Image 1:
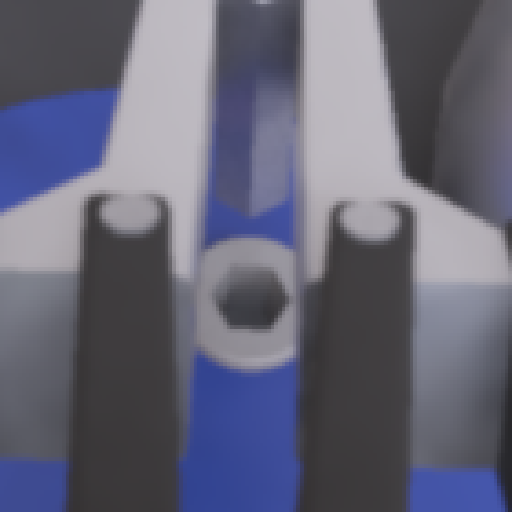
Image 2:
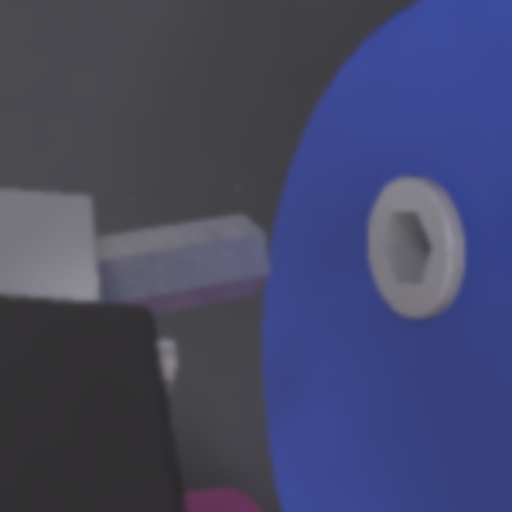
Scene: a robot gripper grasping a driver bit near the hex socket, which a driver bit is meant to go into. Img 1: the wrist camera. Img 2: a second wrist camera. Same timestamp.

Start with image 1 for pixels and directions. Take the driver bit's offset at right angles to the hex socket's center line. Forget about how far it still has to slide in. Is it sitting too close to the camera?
No

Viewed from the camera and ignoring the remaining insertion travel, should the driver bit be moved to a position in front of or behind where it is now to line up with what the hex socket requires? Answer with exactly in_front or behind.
in_front
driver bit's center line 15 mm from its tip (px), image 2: (145, 272)

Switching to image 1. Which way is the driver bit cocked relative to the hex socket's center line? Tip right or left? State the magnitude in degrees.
4° right

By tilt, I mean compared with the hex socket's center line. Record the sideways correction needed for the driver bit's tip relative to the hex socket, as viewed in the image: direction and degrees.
Left, 4°
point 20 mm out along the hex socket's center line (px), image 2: (269, 255)
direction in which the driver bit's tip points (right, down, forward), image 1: [-0.07, 0.65, 0.76]
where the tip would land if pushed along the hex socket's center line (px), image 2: (386, 245)
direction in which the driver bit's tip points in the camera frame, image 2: [0.88, -0.10, 0.47]
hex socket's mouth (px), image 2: (406, 247)
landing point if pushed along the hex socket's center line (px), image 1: (236, 267)
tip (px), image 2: (252, 253)
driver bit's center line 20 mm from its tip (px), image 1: (255, 94)
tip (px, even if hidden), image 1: (251, 182)

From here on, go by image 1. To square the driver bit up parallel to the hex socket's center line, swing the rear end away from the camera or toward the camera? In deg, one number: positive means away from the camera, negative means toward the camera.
4
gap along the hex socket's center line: 20 mm
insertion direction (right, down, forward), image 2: [0.90, 0.00, 0.44]
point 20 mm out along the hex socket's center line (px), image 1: (267, 211)
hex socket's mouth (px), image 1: (250, 297)

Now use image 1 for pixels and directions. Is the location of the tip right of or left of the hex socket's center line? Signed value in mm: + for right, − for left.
-2

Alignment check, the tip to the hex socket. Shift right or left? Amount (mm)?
2 mm right
